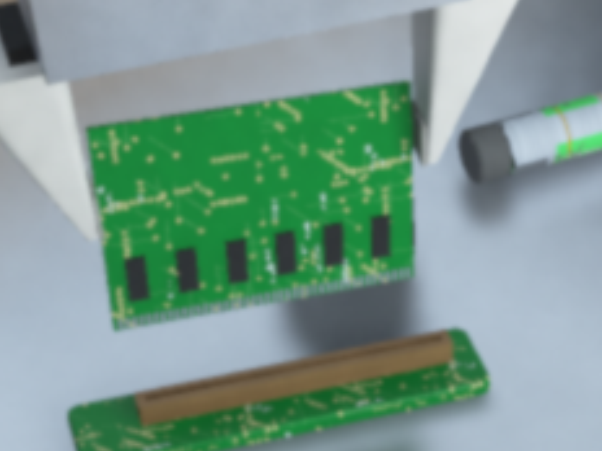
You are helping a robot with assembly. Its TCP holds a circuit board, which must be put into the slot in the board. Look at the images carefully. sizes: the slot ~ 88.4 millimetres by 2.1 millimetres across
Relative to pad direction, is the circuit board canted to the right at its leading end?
No
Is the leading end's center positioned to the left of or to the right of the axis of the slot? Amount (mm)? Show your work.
Leading end at (267,302), slot at (296,367)
Gap along the axis ≈ 19.3 mm
Pushed straight in, it lands at (273,354)
Its miss has a component of 22.0 px to the left
Scale that way ≈ 3.45 px/mm
Offset = 22.0 / 3.45 = 6.4 mm
=> 6.4 mm left
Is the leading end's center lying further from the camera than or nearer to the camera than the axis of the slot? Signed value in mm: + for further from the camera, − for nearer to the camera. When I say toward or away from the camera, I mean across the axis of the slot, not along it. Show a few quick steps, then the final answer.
Leading end at (267,302), slot at (296,367)
Gap along the axis ≈ 19.3 mm
Pushed straight in, it lands at (273,354)
Its miss has a component of 15.1 px further from the camera
Scale that way ≈ 2.13 px/mm
Offset = 15.1 / 2.13 = 7.1 mm
=> 7.1
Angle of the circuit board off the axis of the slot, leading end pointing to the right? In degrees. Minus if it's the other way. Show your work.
Leading end at (267,302)
50 mm back along its center line: (256,155)
If it were straight, that would be at (249,156)
The difference has a component of 6.7 px to the right
At about 3.74 px/mm, that's 6.7 / 3.74 = 1.8 mm
Its top leans asin(1.8 / 50) = 2° that way, so its leading end points to the left
=> -2
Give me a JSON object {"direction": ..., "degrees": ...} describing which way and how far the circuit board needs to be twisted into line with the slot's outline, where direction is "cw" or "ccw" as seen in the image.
{"direction": "cw", "degrees": 2}
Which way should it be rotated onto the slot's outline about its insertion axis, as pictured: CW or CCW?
CW
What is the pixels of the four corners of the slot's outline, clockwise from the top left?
(150,394), (435,336), (437,340), (151,399)
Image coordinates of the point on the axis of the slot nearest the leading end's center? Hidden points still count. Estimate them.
(291,315)
